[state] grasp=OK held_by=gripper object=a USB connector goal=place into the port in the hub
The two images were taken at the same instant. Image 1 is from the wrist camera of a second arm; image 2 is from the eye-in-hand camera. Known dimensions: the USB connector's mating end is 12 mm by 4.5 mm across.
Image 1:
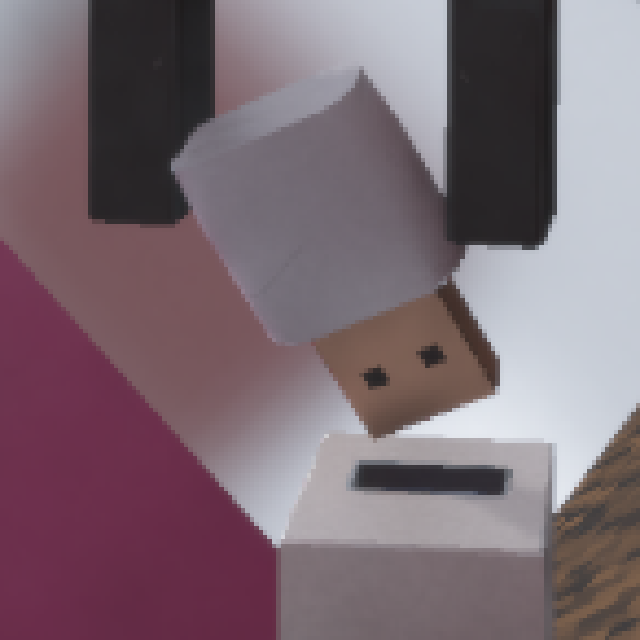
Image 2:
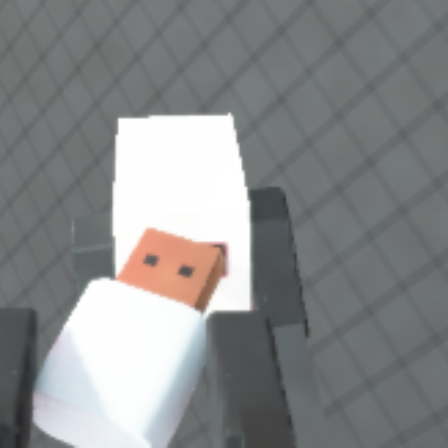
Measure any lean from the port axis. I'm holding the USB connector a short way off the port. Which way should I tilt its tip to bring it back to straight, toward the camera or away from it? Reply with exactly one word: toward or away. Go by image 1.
toward
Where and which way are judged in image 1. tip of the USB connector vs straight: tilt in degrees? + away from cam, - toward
+13.9°
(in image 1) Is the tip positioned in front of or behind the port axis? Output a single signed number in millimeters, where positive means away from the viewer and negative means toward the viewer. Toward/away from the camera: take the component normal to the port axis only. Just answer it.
4.7
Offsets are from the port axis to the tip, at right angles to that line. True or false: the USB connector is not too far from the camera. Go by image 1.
False
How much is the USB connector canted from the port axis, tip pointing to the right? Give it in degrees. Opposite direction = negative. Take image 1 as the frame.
27.2
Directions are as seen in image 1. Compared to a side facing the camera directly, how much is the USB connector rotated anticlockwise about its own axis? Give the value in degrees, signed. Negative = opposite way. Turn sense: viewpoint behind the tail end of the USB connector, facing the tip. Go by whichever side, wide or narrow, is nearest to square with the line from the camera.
-23.2
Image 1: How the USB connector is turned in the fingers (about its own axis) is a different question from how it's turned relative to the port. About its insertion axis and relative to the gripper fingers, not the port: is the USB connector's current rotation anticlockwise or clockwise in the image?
anticlockwise
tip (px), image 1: (437, 401)
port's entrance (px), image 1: (429, 478)
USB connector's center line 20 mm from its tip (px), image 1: (325, 215)
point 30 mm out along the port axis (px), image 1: (428, 117)
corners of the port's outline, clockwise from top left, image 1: (359, 462), (507, 469), (503, 496), (350, 488)
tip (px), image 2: (185, 247)
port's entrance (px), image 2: (184, 260)
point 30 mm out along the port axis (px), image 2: (194, 400)
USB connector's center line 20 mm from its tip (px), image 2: (125, 362)
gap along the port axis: 4.6 mm
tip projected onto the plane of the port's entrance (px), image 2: (184, 230)
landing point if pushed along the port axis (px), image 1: (437, 454)
